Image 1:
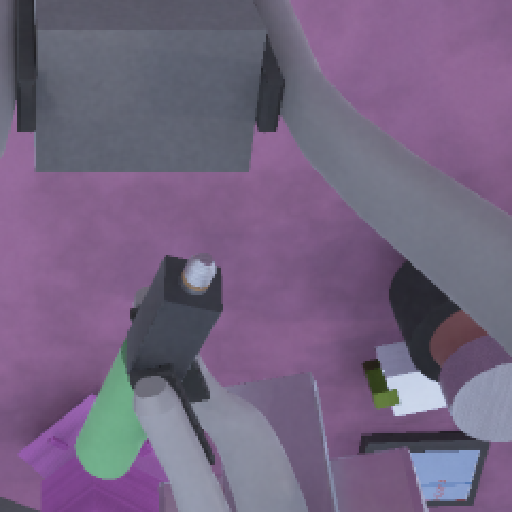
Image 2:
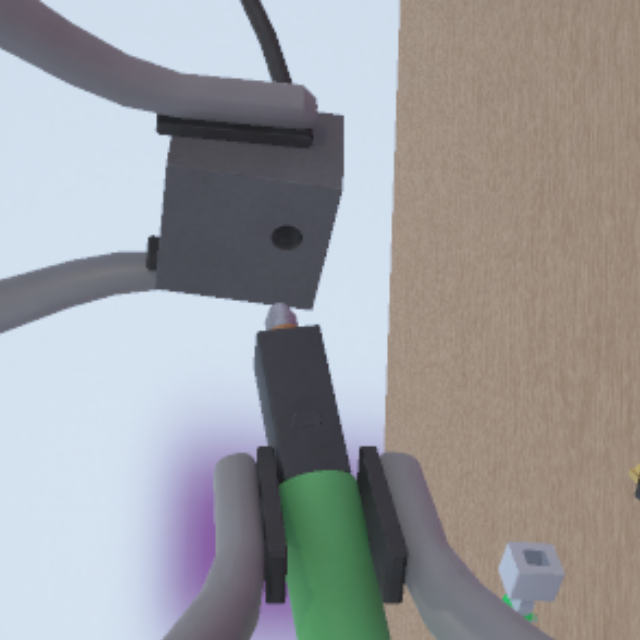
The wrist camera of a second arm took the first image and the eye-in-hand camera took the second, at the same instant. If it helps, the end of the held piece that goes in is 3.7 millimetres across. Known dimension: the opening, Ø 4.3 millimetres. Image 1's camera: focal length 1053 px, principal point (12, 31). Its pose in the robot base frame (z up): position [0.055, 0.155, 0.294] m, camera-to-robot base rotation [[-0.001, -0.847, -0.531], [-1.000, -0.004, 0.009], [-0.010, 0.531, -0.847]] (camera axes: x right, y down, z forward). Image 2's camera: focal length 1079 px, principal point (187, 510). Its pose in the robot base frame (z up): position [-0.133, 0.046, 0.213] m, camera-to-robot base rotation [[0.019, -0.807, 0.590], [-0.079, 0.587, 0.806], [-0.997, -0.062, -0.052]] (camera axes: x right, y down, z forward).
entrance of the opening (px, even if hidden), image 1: (140, 86)
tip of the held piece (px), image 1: (206, 258)
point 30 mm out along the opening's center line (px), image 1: (127, 285)
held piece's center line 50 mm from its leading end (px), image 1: (106, 447)
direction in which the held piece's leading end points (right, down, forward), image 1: [0.19, -0.73, -0.65]
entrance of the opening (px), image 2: (286, 238)
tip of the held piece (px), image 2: (278, 308)
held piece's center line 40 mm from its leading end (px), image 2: (343, 636)
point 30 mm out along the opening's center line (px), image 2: (276, 400)
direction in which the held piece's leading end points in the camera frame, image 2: [-0.13, -0.91, 0.40]
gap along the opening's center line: 24.3 mm
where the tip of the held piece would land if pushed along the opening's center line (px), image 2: (286, 178)
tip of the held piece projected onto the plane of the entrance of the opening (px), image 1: (224, 92)

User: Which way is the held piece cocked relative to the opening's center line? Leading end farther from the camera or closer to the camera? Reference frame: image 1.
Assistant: closer

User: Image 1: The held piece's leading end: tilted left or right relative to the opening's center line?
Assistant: right

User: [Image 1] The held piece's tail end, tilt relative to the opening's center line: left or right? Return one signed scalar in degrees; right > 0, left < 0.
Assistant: -14

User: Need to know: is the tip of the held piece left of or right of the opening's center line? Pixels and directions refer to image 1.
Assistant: right

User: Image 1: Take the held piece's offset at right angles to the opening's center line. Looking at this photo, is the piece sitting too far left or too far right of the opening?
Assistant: It's sitting too far right.
